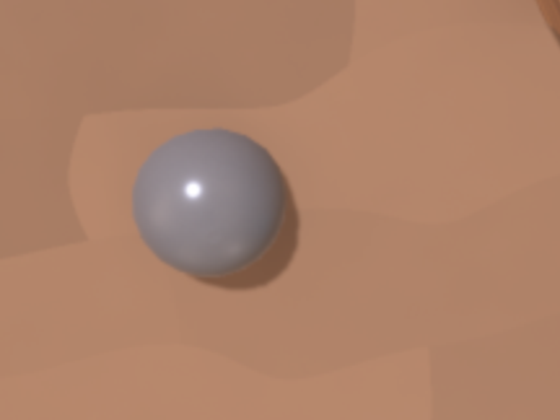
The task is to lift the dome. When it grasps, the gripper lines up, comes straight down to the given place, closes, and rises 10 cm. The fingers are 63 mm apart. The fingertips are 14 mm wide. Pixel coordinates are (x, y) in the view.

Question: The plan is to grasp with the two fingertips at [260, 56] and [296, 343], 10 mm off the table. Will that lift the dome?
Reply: No
